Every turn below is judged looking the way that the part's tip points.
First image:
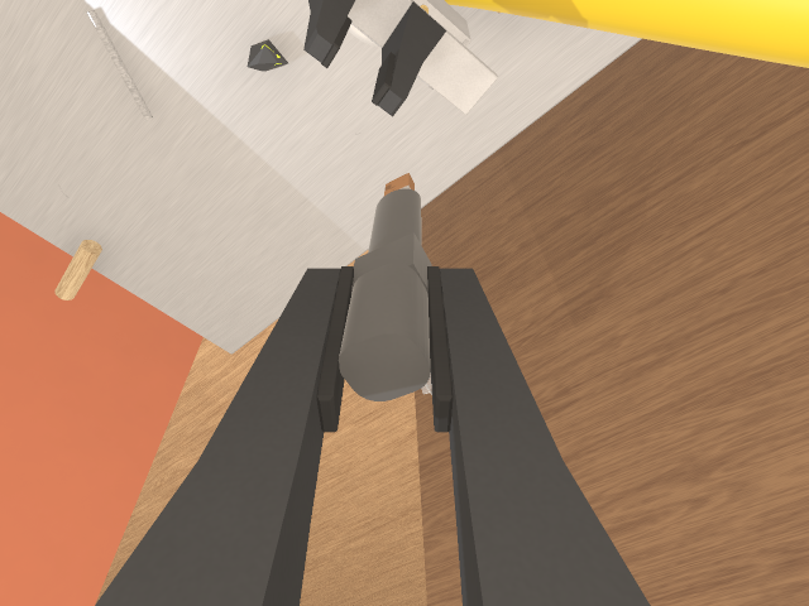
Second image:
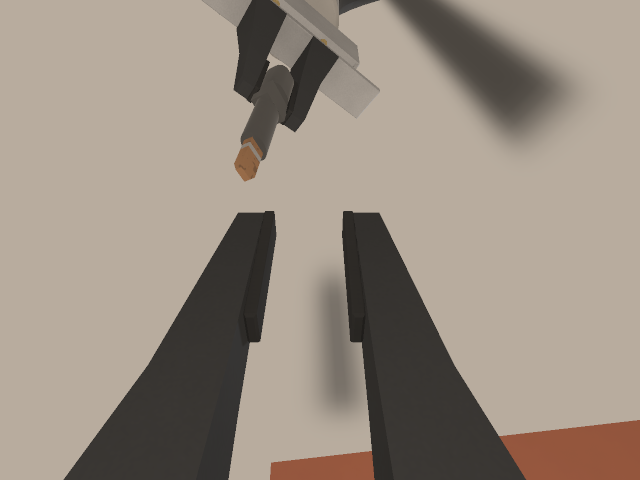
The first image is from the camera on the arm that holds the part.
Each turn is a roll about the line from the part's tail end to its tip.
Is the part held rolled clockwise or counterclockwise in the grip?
Counterclockwise

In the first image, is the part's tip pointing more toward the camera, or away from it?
Away
